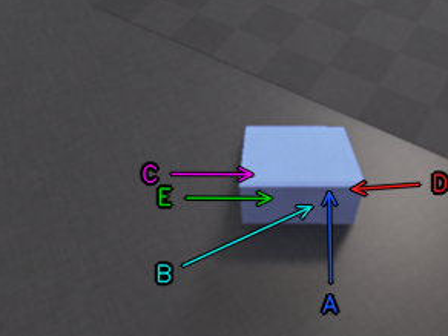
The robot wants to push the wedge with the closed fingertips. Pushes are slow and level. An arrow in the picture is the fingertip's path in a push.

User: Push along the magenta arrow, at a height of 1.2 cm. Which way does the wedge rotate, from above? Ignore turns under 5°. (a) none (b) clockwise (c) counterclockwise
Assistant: a
